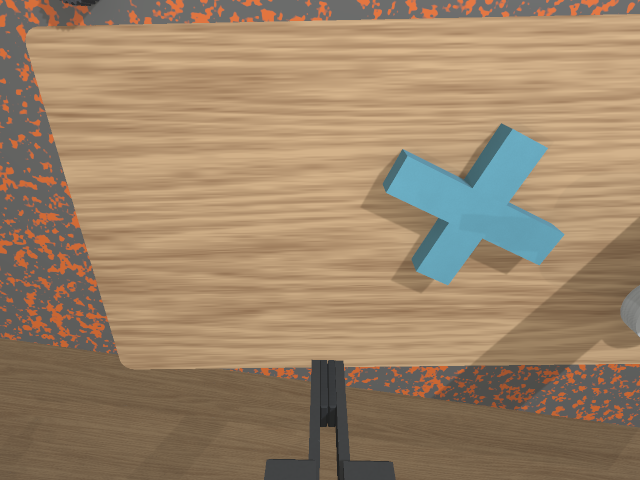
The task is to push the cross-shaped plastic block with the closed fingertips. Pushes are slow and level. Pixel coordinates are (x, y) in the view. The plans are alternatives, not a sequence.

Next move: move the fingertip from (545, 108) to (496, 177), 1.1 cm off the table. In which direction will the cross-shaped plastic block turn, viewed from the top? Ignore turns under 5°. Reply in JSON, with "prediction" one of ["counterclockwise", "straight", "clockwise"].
{"prediction": "straight"}

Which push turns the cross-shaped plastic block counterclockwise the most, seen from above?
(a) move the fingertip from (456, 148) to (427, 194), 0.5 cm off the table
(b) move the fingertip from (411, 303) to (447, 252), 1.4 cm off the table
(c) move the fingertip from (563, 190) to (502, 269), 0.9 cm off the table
(a)

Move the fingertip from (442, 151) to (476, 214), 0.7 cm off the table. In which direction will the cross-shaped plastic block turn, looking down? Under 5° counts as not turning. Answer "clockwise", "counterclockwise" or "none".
none
